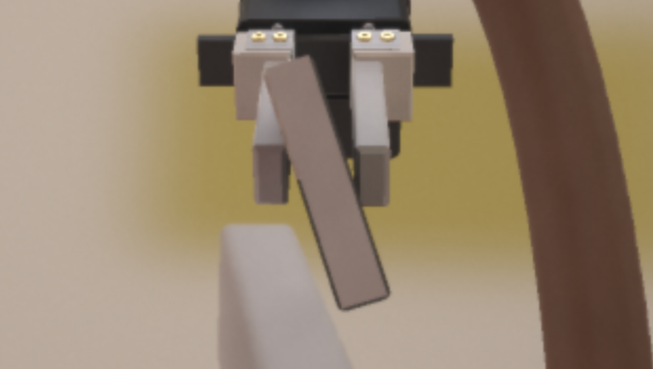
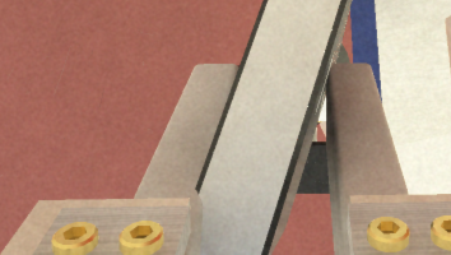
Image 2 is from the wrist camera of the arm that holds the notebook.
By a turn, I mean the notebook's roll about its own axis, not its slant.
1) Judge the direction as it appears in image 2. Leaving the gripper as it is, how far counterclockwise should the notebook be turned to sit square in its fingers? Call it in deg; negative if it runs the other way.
+18
